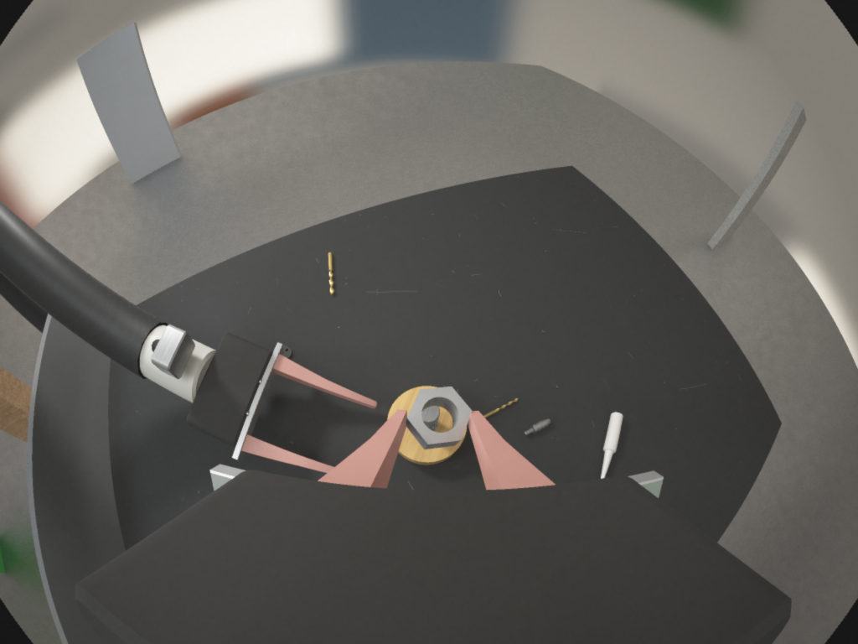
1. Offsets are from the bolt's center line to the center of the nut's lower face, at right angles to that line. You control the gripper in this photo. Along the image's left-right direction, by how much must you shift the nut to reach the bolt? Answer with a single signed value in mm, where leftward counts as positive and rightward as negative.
+2 mm

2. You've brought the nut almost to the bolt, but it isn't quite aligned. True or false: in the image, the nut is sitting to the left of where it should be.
False

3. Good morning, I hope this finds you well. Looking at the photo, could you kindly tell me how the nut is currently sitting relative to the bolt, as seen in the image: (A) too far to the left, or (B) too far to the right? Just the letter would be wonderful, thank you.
B

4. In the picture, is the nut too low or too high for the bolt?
It's too low in the picture.

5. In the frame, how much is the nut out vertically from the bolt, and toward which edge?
27 mm, toward the bottom edge

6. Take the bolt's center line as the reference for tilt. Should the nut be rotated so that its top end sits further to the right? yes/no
no

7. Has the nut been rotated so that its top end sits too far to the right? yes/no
yes
